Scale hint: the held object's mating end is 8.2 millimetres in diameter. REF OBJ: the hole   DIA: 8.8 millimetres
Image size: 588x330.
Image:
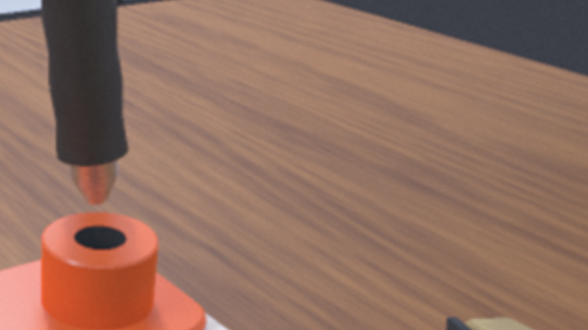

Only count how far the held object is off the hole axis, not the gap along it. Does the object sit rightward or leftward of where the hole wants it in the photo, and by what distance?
Leftward, 1 mm
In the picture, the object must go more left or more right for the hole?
More right
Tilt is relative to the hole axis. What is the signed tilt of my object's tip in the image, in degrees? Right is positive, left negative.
7°
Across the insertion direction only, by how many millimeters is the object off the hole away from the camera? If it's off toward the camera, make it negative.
+13 mm
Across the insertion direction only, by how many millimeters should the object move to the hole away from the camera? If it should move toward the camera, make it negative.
-13 mm
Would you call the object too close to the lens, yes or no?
No
